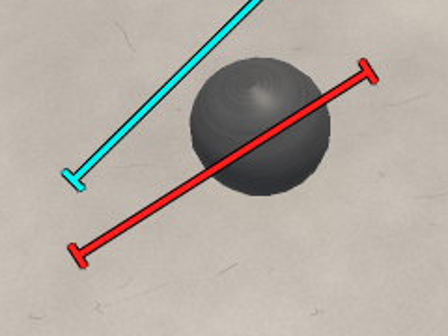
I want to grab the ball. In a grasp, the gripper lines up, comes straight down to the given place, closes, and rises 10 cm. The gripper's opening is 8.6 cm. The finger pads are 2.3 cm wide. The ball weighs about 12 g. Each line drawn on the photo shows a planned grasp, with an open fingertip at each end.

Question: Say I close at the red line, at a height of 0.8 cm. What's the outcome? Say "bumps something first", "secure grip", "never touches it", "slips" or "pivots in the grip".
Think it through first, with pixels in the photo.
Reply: Open fingertips: (77, 255) and (368, 71)
Way in: clear.
The fingers overlap it by 2.6 cm from their tips.
Width at the pads: 3.3 cm
Once gripped, the pads press on it head-on.
Weight: about 12 g
Center of mass: (261, 126), 0.3 cm horizontally from the middle of where it's gripped
The pads can hold that.
Answer: secure grip
